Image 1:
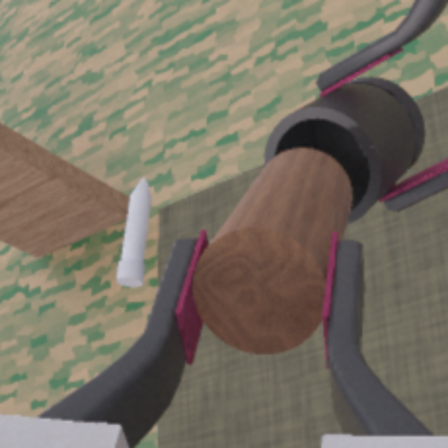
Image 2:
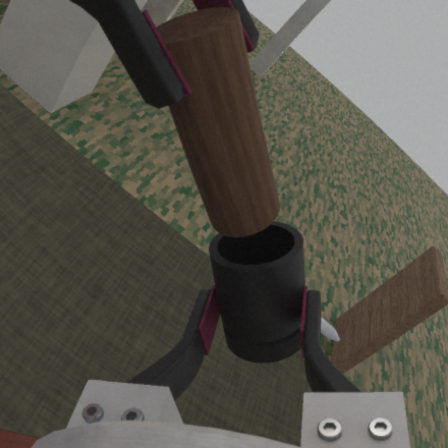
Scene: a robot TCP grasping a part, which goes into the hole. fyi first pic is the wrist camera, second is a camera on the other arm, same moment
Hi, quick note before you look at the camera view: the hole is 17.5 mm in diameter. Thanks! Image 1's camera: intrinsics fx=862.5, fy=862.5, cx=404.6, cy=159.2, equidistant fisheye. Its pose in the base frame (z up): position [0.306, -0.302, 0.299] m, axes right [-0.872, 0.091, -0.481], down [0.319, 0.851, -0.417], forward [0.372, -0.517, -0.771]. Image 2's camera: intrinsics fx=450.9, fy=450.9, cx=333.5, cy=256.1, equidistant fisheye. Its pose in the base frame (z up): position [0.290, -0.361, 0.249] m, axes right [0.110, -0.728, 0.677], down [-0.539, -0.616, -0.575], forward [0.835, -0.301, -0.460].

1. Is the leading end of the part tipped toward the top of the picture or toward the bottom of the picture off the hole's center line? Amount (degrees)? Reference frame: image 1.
4° down
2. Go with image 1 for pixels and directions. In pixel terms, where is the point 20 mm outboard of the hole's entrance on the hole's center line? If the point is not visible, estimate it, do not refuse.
(269, 207)
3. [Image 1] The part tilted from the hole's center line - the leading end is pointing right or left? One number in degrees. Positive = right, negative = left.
-16
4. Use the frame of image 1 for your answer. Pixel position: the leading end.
(303, 195)
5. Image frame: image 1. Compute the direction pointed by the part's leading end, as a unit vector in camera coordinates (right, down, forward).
[0.01, -0.22, 0.98]
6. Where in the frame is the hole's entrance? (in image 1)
(320, 168)
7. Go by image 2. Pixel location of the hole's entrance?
(255, 242)
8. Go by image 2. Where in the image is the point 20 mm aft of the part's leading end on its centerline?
(222, 134)
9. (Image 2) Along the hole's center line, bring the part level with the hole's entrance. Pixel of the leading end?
(247, 240)
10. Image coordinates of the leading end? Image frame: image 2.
(244, 210)
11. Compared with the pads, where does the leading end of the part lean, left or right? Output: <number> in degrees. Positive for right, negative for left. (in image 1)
0
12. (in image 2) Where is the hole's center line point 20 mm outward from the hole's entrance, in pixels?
(247, 157)
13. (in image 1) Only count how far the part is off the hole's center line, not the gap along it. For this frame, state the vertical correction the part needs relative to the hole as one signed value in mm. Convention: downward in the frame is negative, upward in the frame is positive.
+2.3 mm
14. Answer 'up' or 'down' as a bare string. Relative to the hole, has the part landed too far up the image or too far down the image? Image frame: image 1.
down
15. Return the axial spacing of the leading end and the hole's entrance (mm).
7.4
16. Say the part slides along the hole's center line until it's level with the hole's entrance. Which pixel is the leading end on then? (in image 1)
(321, 182)
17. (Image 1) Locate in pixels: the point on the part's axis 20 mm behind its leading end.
(286, 233)
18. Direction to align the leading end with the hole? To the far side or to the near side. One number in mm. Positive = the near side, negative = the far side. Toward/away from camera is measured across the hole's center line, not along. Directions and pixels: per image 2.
1.6
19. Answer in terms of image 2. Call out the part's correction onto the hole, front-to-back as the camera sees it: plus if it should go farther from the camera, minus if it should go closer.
-1.6 mm
